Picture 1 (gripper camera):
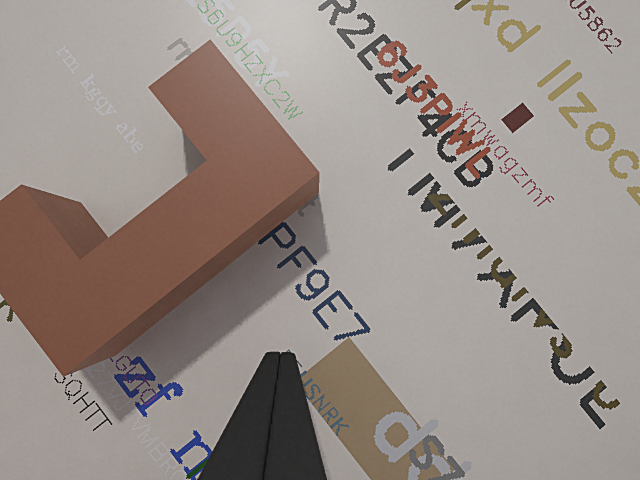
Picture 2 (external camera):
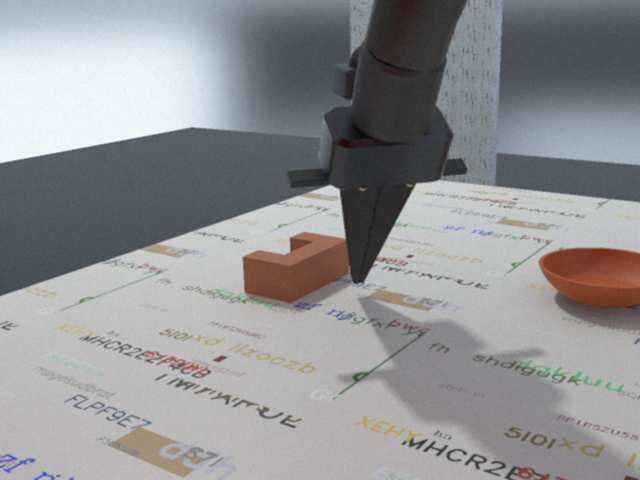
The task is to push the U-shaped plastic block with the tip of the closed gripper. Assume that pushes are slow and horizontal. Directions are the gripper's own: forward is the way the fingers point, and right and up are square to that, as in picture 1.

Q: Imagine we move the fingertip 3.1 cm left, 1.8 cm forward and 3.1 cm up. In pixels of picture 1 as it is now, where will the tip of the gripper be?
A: (184, 240)

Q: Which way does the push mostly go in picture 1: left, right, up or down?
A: up

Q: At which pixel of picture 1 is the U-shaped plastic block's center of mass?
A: (167, 221)

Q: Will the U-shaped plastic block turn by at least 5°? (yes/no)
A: no

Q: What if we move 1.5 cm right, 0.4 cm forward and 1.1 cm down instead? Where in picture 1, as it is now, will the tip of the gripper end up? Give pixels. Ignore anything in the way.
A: (327, 382)

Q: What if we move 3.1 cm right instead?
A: (383, 366)

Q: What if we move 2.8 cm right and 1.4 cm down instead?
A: (370, 401)

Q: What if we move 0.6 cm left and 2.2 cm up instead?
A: (258, 300)

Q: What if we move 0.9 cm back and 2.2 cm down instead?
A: (278, 441)
